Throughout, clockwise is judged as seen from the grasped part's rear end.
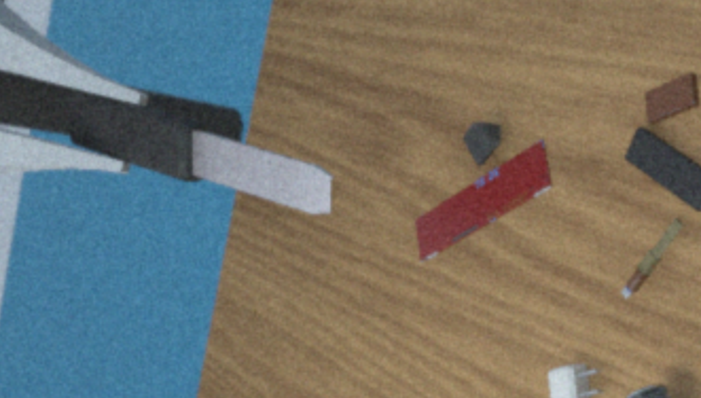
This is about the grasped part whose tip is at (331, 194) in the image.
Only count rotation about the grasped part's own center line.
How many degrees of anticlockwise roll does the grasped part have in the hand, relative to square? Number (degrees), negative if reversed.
-14
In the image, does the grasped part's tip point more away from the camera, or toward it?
toward
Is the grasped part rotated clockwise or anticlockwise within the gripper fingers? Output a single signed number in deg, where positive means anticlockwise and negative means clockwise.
-14
